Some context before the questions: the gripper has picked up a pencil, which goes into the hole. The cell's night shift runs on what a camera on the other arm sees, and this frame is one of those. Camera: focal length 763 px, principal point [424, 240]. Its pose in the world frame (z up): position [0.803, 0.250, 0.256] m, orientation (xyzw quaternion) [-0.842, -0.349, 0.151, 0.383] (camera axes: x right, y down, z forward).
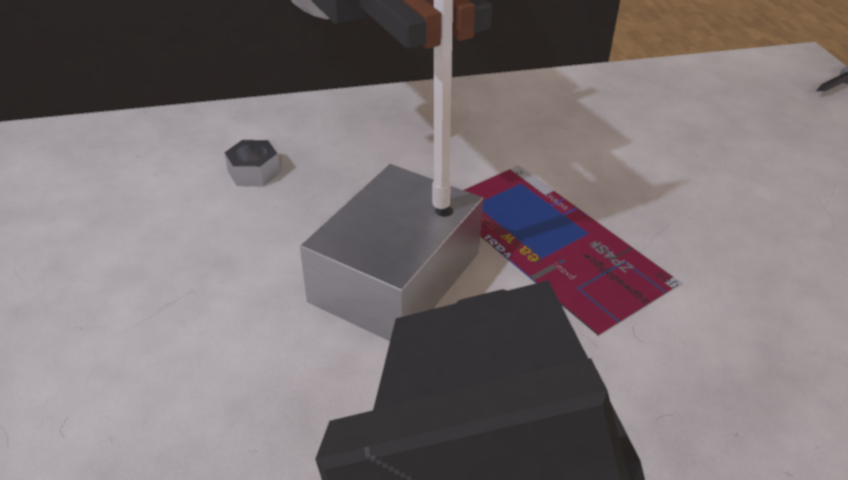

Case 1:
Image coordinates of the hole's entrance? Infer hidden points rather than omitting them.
[444, 211]
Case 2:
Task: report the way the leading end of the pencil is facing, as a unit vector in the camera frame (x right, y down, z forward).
[0.01, 0.74, 0.67]
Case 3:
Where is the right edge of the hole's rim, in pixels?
[453, 211]
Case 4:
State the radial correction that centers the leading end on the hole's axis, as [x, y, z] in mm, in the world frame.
[2.8, -0.8, 0.0]
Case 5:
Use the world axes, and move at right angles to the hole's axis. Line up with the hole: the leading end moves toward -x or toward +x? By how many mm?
+x, 2.8 mm
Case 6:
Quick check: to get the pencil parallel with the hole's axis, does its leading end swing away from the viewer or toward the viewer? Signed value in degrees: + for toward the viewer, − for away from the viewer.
1
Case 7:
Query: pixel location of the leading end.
[441, 204]
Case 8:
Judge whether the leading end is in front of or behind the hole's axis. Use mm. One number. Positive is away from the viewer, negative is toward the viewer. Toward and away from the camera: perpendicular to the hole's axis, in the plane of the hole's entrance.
2.4
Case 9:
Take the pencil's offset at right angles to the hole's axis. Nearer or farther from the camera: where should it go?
nearer
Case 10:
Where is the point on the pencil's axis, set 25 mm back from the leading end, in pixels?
[441, 160]
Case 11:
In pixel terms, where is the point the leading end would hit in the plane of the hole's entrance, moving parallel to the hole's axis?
[441, 207]
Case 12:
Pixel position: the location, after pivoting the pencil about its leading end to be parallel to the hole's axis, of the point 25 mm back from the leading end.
[442, 160]
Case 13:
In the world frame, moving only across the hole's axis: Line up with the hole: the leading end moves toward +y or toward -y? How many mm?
-y, 0.8 mm
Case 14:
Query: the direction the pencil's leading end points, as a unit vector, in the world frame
[0.01, 0.02, -1.00]
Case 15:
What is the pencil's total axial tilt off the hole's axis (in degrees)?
1°
